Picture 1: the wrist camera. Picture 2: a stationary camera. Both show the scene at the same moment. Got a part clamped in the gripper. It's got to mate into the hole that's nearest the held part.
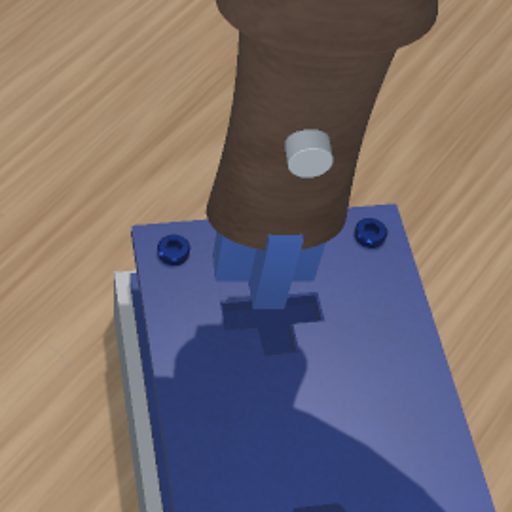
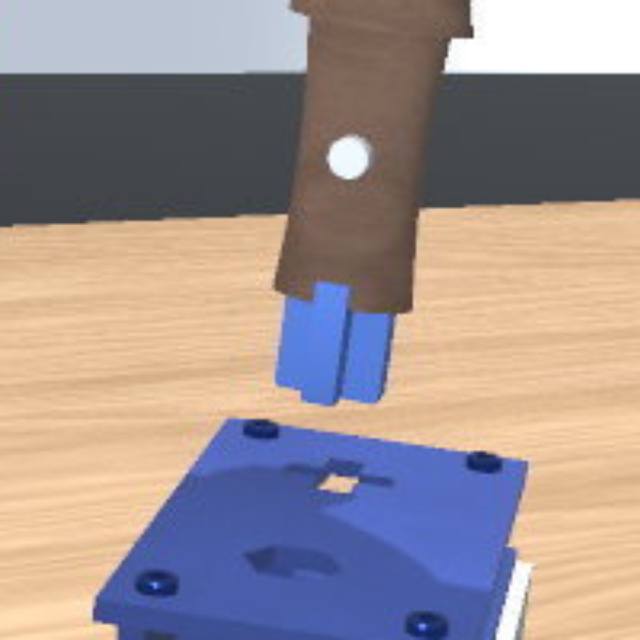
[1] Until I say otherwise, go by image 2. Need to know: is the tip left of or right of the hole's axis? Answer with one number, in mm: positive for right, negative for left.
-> -2.5

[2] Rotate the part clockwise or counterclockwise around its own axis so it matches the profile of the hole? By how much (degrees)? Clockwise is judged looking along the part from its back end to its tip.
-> Counterclockwise, 5 deg

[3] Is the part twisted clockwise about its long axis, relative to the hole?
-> Yes

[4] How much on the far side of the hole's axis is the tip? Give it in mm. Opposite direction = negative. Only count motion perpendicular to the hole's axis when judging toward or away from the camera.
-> 0.3

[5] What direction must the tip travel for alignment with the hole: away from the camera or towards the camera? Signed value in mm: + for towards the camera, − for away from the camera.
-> 0.3

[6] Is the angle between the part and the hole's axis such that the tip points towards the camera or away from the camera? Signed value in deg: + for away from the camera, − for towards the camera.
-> 0

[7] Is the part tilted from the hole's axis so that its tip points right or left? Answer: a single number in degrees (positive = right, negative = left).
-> -2

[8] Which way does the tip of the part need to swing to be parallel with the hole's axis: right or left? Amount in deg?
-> Right, 2 deg
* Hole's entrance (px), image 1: (272, 310)
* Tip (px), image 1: (262, 269)
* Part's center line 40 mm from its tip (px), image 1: (315, 51)
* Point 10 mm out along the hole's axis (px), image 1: (280, 270)
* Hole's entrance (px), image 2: (340, 473)
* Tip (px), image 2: (329, 391)
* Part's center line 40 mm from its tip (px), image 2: (373, 77)
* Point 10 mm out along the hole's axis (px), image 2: (348, 398)
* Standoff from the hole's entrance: 10.4 mm
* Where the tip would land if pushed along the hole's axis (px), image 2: (320, 470)
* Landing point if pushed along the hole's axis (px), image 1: (254, 312)

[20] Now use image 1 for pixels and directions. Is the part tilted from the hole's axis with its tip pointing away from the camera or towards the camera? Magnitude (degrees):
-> Towards, 1 deg
